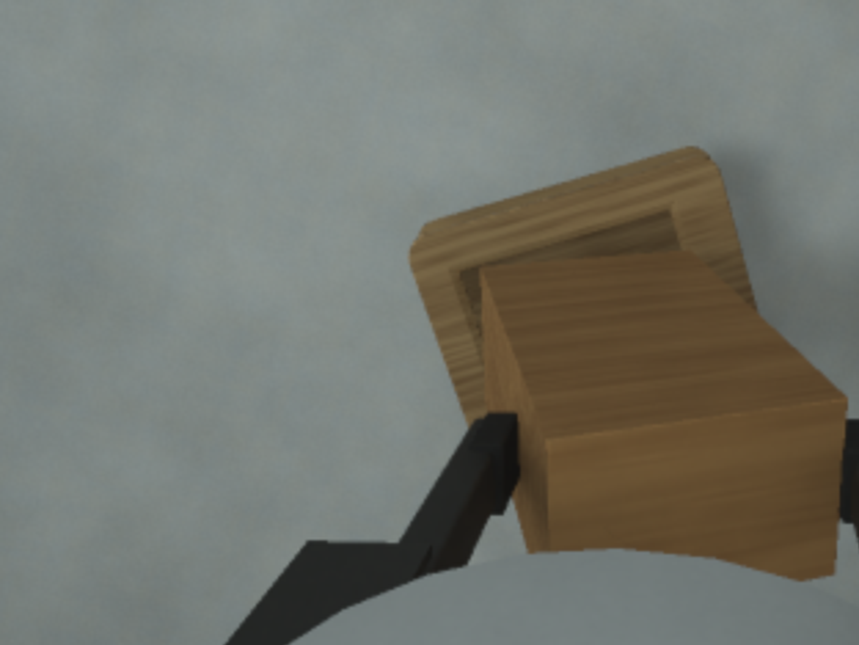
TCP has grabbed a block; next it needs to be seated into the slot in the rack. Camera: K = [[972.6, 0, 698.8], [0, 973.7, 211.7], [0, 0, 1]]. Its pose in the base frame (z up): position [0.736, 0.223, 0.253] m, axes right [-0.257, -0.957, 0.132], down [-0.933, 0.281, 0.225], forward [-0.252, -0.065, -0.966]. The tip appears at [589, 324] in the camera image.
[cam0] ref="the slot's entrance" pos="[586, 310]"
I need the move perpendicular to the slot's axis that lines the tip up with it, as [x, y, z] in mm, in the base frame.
[1.2, 0.1, 0.0]

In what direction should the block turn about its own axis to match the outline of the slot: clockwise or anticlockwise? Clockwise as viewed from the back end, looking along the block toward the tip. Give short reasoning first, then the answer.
Across its tip, its midline runs from [482, 335] to [688, 314]
Matched to the slot, that would run from [487, 362] to [685, 288]
So it's rolled about 16° clockwise
=> Anticlockwise

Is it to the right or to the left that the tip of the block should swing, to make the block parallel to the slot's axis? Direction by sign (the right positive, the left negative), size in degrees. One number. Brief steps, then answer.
Tip at [589, 324]
50 mm back along its center line: [644, 417]
If it were straight, that would be at [594, 410]
The difference has a component of 49.6 px to the right
At about 5.07 px/mm, that's 49.6 / 5.07 = 9.8 mm
Its back end leans asin(9.8 / 50) = 11° that way, so its tip points to the left
=> +11

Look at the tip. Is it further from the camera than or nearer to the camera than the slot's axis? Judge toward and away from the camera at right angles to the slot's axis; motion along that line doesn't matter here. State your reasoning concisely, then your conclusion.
Tip at [589, 324], slot at [586, 310]
Gap along the axis ≈ 7.7 mm
Pushed straight in, it lands at [588, 314]
Its miss has a component of 4.4 px further from the camera
Scale that way ≈ 3.75 px/mm
Offset = 4.4 / 3.75 = 1.2 mm
=> Further

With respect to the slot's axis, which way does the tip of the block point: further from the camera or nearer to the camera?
Nearer

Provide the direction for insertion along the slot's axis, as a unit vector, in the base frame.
[0.00, 0.00, -1.00]

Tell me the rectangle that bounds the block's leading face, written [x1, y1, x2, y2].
[480, 249, 690, 402]

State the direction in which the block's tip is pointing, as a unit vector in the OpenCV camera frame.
[-0.33, -0.26, 0.91]

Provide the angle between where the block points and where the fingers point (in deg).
21
